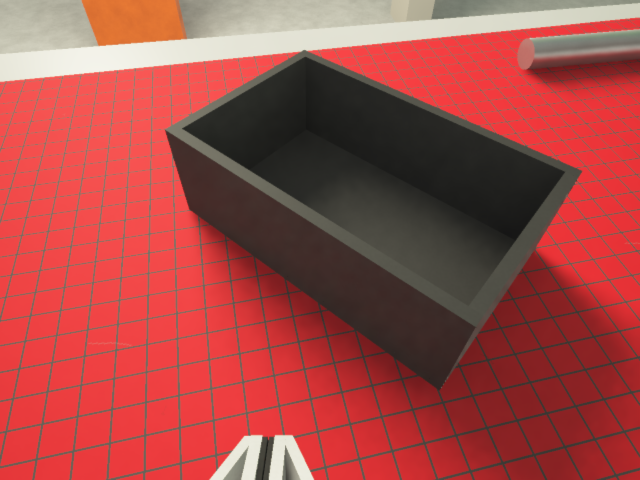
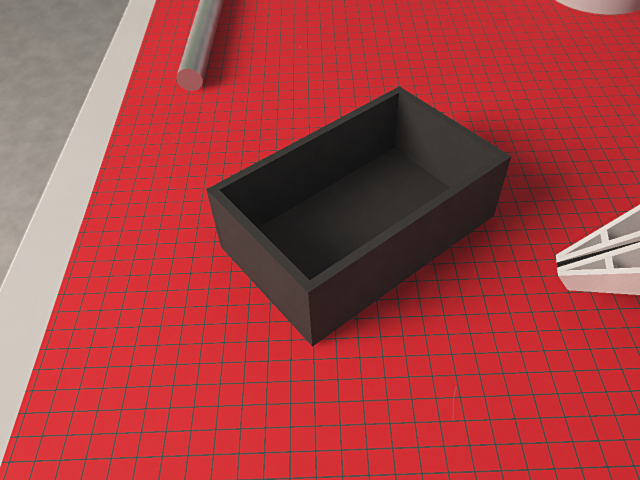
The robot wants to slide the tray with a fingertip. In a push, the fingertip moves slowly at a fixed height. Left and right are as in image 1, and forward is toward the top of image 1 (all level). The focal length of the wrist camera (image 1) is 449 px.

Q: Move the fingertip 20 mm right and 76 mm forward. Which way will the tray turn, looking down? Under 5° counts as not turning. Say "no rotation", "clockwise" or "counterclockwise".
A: no rotation

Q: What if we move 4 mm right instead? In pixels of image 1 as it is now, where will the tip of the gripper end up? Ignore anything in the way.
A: [288, 456]

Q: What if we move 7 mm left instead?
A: [239, 455]
